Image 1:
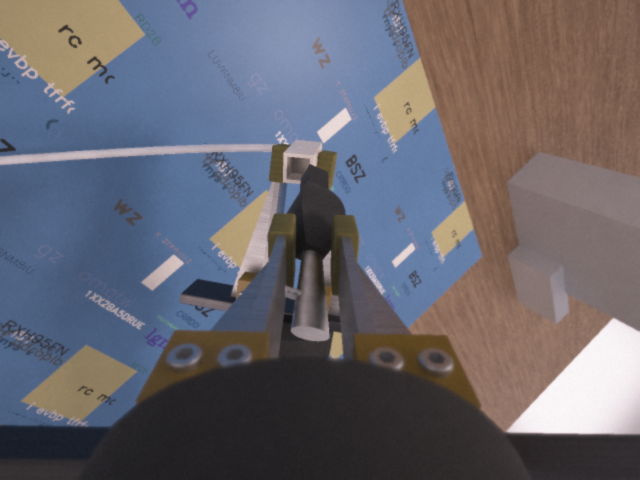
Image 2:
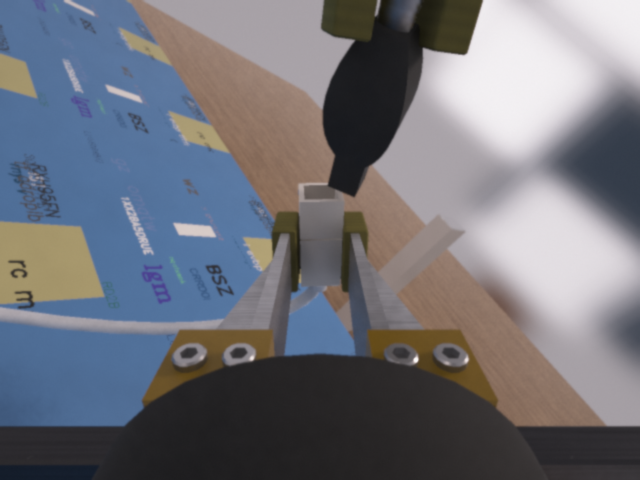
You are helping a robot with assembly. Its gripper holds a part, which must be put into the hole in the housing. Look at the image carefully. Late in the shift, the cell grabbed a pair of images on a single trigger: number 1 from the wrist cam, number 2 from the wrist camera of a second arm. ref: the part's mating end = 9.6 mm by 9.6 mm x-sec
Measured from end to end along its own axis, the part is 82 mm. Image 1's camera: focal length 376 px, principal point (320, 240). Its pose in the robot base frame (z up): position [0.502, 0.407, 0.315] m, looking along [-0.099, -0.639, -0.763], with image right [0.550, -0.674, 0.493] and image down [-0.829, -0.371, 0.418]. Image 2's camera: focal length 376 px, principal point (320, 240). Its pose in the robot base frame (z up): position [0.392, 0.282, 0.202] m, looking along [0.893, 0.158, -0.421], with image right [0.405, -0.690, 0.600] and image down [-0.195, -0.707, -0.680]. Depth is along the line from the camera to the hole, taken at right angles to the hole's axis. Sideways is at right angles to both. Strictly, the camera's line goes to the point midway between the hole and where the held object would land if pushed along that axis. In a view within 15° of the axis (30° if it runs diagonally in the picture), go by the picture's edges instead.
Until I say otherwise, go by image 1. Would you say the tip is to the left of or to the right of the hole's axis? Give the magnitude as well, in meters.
right, 0.008 m
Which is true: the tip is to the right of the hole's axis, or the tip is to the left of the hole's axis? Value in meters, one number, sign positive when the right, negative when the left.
+0.008
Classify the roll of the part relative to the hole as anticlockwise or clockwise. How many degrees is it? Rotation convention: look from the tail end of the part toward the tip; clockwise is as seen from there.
clockwise, 26°
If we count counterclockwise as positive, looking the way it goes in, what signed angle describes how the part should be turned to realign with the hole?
26°
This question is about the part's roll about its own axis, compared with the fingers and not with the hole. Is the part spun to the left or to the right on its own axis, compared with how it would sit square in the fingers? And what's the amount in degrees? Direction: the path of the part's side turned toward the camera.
right, 26°
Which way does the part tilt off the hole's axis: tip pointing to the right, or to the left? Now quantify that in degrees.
left, 16°
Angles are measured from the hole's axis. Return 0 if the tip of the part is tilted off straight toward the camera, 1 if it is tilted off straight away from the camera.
0
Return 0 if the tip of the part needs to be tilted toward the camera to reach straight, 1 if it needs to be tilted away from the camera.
1
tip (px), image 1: (314, 175)
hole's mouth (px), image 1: (298, 169)
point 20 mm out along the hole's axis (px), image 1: (290, 180)
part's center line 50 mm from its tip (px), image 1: (312, 255)
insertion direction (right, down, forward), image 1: [0.11, -0.41, 0.90]
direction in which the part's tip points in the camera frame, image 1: [0.00, -0.72, 0.69]
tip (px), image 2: (346, 183)
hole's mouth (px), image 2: (320, 191)
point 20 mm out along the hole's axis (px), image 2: (321, 131)
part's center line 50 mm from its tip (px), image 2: (394, 23)
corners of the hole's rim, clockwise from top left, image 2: (303, 185), (335, 184), (338, 198), (304, 199)
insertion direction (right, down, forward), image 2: [-0.01, 0.84, 0.54]
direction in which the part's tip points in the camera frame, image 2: [-0.16, 0.59, 0.79]
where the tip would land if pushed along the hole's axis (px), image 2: (345, 192)
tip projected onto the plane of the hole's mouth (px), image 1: (315, 173)
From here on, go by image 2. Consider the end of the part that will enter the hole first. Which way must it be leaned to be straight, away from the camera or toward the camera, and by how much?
Toward the camera, 20°
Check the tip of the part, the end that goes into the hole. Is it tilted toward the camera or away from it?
Away from it
